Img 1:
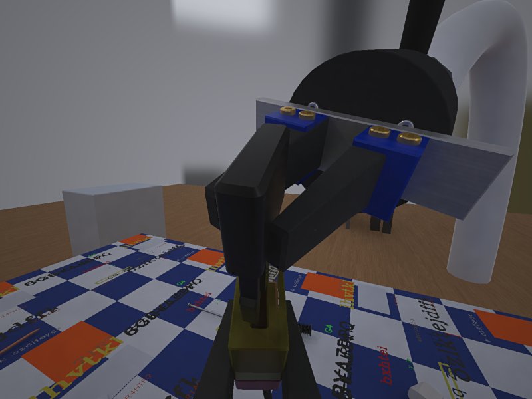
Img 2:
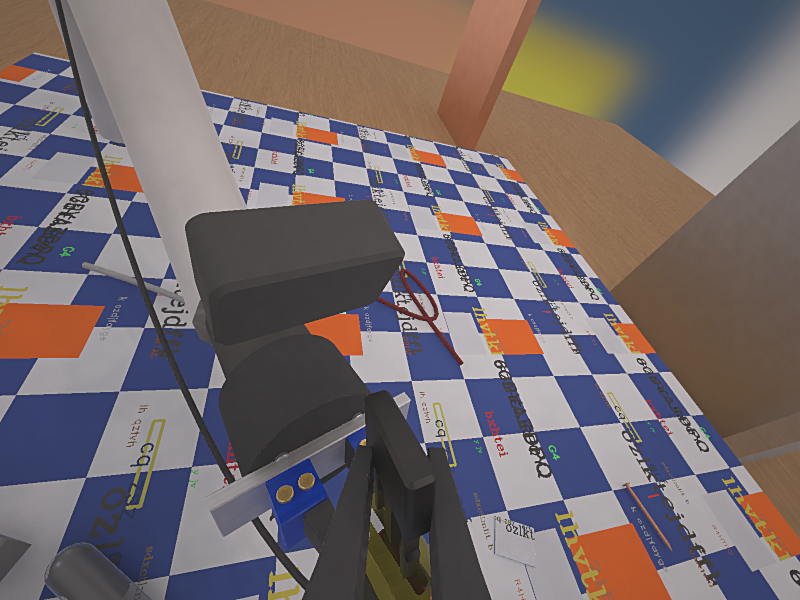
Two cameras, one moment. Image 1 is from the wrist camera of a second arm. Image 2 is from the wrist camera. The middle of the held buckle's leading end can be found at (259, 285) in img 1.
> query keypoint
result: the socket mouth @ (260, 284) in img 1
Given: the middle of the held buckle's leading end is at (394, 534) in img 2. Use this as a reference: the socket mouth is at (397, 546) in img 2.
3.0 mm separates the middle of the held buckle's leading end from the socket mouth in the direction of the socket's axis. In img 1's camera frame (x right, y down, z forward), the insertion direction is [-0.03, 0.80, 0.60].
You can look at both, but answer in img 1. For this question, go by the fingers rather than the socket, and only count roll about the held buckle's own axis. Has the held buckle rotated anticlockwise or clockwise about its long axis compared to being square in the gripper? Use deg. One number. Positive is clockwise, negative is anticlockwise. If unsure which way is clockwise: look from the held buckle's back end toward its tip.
-25
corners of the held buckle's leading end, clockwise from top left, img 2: (374, 503), (387, 497), (417, 572), (403, 579)
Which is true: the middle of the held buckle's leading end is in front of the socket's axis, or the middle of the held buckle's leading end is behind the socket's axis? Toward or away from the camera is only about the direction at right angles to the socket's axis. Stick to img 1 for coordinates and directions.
in front
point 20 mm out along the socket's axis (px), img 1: (261, 242)
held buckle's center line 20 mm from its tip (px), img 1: (260, 239)
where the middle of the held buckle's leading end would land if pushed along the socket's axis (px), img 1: (259, 290)
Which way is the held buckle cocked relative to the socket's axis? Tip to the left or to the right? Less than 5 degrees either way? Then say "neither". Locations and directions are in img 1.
neither
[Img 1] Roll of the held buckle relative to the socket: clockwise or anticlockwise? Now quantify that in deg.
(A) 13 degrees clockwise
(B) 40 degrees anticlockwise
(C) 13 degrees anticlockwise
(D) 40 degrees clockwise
A
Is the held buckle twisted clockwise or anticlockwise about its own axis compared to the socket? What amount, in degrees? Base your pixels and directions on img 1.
13 degrees clockwise
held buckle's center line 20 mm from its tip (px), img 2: (395, 493)
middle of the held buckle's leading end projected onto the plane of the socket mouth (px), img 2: (394, 540)
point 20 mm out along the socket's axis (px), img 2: (398, 506)
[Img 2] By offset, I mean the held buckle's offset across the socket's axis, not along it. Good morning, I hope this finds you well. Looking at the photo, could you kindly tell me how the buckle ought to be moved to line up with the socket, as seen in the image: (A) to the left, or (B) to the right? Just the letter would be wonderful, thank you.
B
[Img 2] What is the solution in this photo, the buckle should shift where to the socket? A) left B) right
B
